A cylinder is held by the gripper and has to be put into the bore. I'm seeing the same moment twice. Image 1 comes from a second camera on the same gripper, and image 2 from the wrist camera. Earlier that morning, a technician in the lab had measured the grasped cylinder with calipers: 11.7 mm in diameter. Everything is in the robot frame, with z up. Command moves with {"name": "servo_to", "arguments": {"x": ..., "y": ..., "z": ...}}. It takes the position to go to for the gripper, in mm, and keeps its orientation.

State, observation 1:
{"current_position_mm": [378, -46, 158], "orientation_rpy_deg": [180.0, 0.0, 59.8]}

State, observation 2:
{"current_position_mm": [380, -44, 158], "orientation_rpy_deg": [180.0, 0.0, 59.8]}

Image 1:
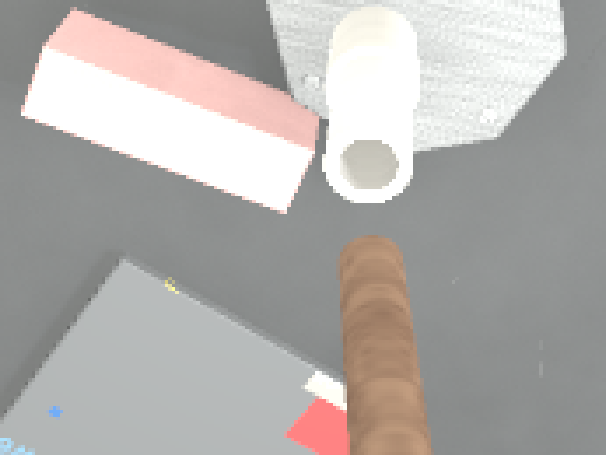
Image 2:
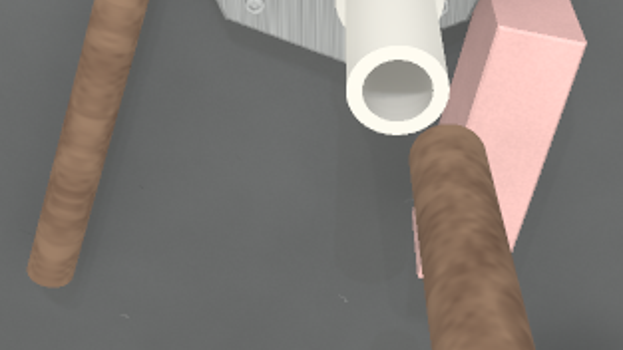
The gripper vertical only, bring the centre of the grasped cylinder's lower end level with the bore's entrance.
{"name": "servo_to", "arguments": {"x": 380, "y": -44, "z": 134}}
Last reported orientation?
[180.0, 0.0, 59.8]
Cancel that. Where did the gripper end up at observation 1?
[378, -46, 158]
